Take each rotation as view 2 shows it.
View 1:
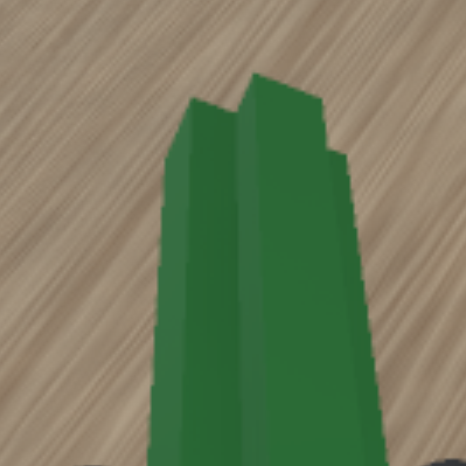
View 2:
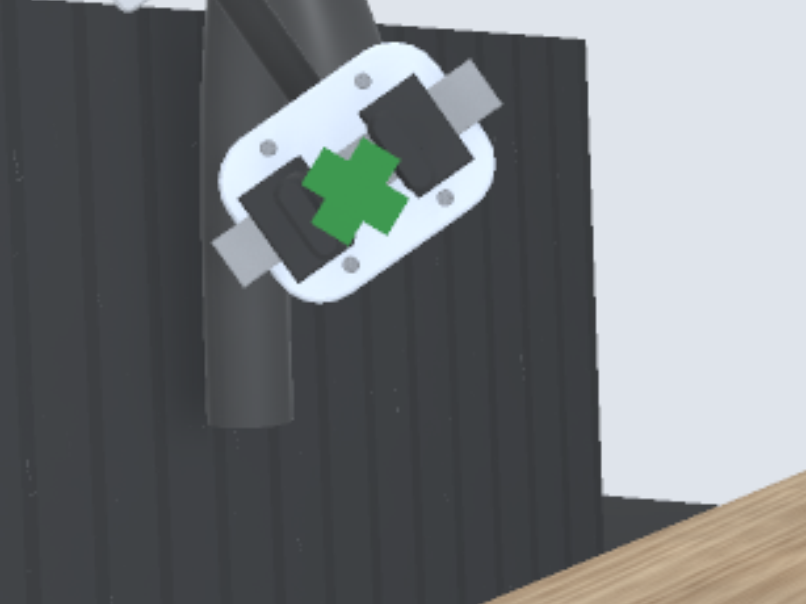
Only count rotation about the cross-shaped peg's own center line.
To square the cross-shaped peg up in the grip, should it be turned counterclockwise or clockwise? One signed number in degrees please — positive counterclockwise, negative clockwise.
-23.5
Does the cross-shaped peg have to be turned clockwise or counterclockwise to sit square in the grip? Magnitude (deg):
23.5° clockwise
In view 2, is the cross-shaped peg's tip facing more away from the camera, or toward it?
Toward
